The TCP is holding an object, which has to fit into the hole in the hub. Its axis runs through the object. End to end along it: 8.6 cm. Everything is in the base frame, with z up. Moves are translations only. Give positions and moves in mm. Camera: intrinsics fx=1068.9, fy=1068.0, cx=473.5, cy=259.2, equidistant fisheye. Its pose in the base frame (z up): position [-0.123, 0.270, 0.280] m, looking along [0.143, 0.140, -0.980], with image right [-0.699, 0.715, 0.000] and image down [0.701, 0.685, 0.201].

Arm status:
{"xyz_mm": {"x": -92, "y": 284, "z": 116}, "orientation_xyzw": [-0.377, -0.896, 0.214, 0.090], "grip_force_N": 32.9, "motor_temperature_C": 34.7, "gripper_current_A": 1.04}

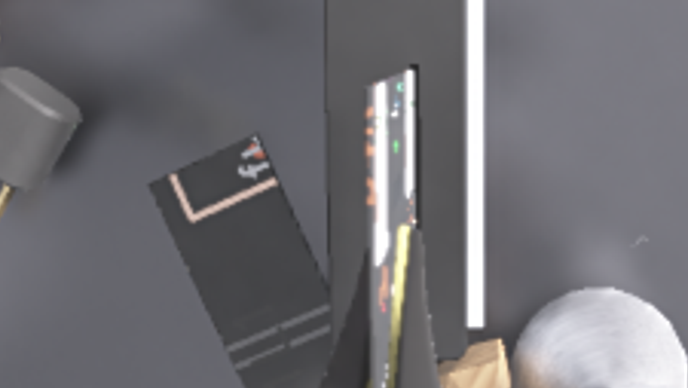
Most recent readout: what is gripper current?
1.04 A
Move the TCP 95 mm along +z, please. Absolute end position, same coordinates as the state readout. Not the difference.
{"x": -92, "y": 284, "z": 211}
